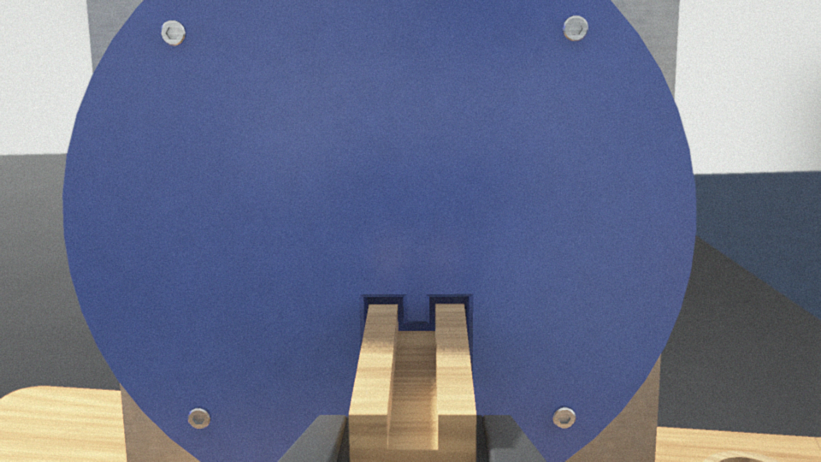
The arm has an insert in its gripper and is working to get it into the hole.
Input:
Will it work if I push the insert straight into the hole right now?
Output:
Yes. It's lined up and straight, so guide it straight in.
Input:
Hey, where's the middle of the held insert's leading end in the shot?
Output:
(417, 348)
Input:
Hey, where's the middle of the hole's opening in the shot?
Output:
(416, 347)
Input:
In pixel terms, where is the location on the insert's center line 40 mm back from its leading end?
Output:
(414, 442)
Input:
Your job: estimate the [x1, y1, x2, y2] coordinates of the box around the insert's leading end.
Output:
[369, 304, 464, 392]
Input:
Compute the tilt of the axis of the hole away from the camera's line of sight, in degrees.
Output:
21 degrees
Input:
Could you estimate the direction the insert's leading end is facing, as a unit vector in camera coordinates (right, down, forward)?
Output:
[0.02, -0.24, 0.97]
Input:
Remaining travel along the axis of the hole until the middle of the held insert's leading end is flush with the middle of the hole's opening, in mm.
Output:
1.5 mm
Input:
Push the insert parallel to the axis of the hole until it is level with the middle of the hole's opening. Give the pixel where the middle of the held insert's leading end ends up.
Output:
(417, 346)
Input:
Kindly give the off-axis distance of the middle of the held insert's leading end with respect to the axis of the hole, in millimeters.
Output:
0.4 mm
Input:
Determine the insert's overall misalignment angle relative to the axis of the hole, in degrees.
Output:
0 degrees
